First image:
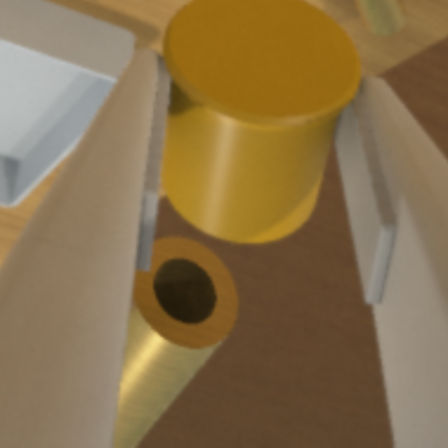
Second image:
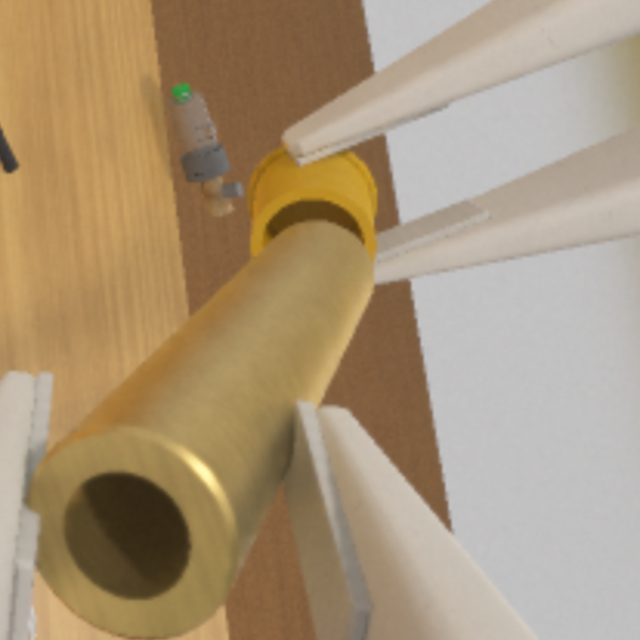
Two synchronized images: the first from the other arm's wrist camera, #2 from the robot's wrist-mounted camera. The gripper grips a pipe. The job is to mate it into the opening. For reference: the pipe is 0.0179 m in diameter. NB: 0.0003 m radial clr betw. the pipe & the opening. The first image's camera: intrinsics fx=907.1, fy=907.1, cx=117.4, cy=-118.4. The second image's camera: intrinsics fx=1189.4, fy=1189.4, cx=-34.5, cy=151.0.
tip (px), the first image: [185, 290]
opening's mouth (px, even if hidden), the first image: [238, 174]
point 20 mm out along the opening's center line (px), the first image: [222, 259]
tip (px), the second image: [317, 274]
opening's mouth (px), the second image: [312, 245]
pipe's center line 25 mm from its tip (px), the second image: [293, 307]
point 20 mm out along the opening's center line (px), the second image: [314, 290]
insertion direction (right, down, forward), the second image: [0.25, -0.32, 0.91]
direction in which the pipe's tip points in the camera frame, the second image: [0.41, -0.10, 0.91]
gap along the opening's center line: 26 mm
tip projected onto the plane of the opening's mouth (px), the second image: [315, 216]
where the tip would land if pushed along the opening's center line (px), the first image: [201, 182]
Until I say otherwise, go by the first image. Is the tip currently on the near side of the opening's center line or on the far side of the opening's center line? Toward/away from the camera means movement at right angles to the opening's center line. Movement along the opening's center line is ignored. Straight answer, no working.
near side
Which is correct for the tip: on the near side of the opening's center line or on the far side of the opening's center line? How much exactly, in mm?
3 mm to the near side
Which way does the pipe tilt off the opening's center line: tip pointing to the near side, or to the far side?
near side
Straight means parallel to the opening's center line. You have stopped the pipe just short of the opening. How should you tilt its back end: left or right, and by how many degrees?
Right, 15.2°
